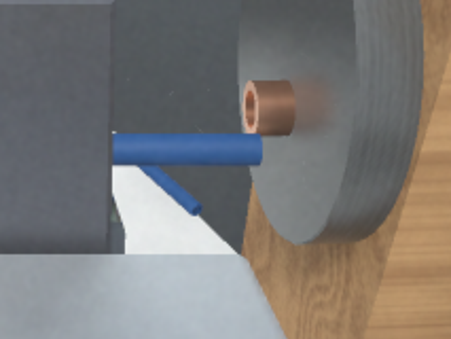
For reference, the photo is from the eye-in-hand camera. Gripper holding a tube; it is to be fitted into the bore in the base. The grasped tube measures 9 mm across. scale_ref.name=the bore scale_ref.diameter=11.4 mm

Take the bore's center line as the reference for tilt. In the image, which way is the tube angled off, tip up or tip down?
Tip down
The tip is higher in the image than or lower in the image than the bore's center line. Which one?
lower
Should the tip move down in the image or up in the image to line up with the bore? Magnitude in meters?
0.012 m up
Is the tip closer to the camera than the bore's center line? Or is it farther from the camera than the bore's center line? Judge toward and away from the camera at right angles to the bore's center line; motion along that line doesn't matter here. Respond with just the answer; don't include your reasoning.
closer
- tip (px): [258, 149]
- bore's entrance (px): [250, 109]
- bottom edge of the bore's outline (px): [250, 128]
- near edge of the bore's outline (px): [255, 108]
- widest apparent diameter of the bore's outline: 38 px
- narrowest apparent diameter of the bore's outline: 10 px
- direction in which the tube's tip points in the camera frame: [1.00, 0.00, 0.00]
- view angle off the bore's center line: 75°
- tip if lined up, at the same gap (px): [241, 109]
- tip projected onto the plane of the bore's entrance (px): [267, 149]
